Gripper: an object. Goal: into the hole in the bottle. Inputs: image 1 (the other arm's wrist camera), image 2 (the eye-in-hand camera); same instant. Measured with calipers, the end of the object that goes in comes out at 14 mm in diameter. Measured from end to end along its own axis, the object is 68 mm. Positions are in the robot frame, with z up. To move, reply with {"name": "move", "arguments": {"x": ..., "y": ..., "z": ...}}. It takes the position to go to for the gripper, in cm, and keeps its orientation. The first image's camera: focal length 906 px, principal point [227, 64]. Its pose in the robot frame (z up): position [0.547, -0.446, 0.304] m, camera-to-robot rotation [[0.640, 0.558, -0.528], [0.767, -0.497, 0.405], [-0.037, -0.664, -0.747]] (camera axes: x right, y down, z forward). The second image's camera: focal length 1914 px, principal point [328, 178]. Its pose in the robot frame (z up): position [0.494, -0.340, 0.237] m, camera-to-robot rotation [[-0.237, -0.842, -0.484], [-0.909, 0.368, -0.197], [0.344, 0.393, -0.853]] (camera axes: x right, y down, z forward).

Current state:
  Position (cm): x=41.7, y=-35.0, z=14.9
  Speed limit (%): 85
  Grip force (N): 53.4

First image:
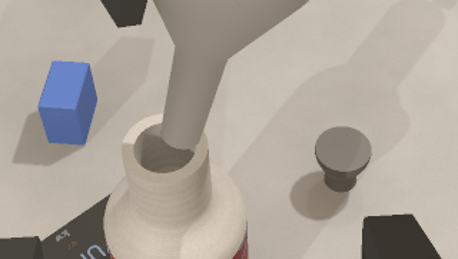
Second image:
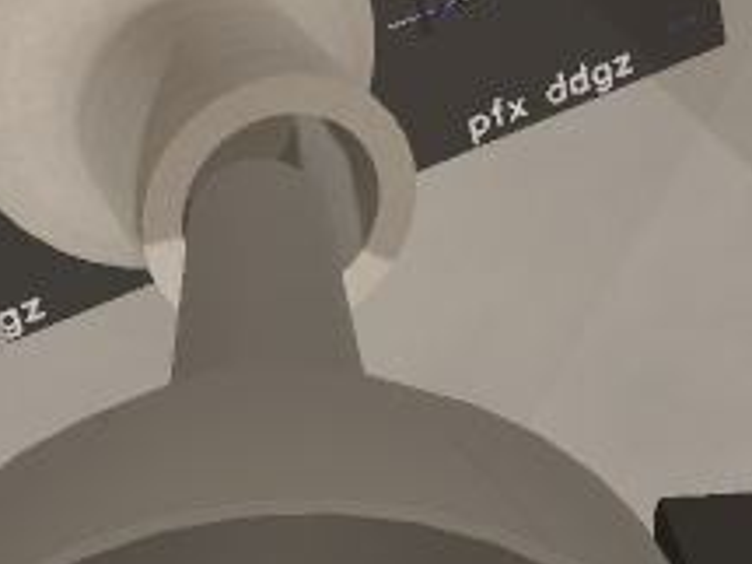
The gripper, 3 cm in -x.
{"name": "move", "arguments": {"x": 38.7, "y": -35.0, "z": 14.9}}
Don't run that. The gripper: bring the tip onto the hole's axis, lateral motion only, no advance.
{"name": "move", "arguments": {"x": 41.3, "y": -35.3, "z": 14.9}}
